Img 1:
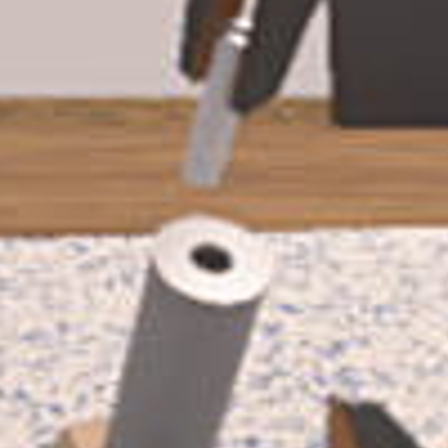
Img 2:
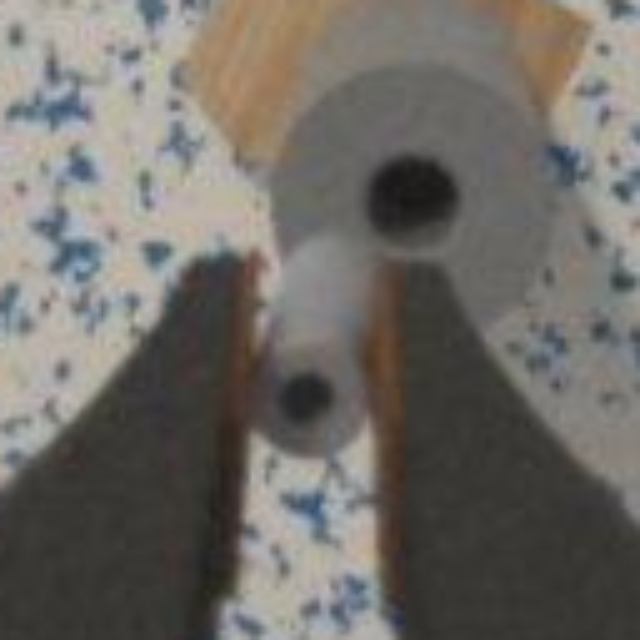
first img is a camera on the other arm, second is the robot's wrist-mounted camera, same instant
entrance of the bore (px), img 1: [212, 258]
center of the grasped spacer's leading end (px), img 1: [200, 174]
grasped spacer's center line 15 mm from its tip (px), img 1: [220, 100]
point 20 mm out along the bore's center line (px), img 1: [237, 168]
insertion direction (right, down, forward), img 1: [-0.16, 0.76, 0.63]
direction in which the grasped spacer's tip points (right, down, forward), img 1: [-0.18, 0.78, 0.60]
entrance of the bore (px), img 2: [413, 205]
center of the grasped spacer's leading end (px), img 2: [330, 285]
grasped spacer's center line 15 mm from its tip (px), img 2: [319, 340]
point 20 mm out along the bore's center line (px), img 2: [413, 275]
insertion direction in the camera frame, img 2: [0.04, -0.12, 0.99]
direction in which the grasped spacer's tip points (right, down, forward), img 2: [0.04, -0.08, 1.00]
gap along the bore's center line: 16 mm
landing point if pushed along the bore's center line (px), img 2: [338, 229]
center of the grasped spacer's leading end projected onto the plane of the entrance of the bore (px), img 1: [181, 246]

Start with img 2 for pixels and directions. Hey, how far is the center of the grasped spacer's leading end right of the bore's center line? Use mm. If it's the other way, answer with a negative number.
-5

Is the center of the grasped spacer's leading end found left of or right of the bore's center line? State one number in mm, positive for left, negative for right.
+5

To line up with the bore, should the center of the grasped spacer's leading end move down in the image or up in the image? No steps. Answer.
up

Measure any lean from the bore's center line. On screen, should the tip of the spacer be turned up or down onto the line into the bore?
up

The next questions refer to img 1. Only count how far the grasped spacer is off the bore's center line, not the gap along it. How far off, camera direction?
1 mm too far from the camera.
